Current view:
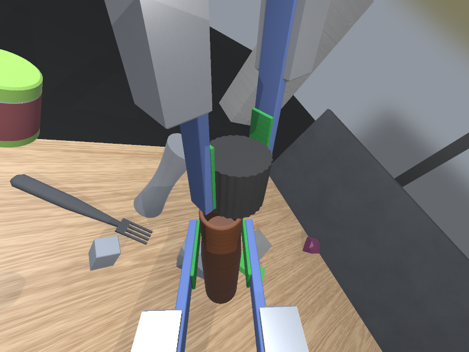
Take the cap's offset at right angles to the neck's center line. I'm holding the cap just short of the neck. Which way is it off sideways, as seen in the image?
Right.
